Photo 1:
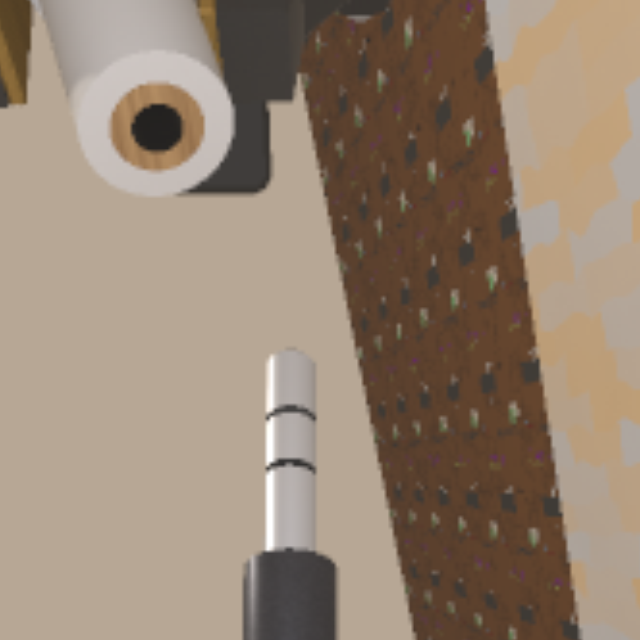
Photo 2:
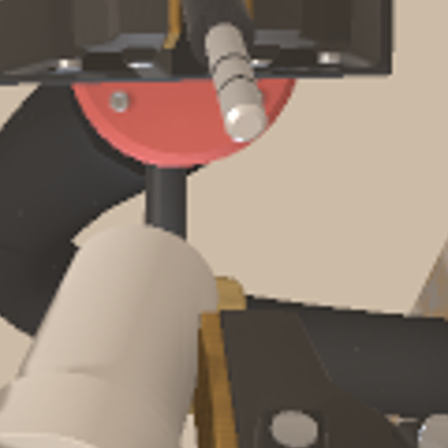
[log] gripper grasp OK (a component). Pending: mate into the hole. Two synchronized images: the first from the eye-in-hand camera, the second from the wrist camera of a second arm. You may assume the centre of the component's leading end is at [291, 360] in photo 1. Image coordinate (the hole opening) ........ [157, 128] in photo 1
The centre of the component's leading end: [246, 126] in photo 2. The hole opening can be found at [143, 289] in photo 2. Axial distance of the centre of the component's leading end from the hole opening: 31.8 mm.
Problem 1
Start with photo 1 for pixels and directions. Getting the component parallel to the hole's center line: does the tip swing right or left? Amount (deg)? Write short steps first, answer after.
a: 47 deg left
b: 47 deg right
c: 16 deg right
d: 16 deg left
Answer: Tip at [291, 360]
30 mm back along its center line: [290, 570]
If it were straight, that would be at [359, 557]
The difference has a component of 69.3 px left
At about 8.23 px/mm, that's 69.3 / 8.23 = 8.4 mm
Its tail end leans asin(8.4 / 30) = 16° that way, so its tip points right
So: d

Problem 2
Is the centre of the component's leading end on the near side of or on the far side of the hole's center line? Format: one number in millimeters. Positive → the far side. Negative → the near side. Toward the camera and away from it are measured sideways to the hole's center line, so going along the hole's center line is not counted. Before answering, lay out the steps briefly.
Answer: Tip at [291, 360], hole at [157, 128]
Gap along the axis ≈ 31.8 mm
Pushed straight in, it lands at [229, 179]
Its miss has a component of 71.5 px to the far side
Scale that way ≈ 6.65 px/mm
Offset = 71.5 / 6.65 = 10.8 mm
So: 10.8
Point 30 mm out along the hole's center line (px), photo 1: [216, 309]
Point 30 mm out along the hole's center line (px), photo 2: [185, 180]
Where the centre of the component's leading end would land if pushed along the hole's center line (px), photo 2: [212, 238]
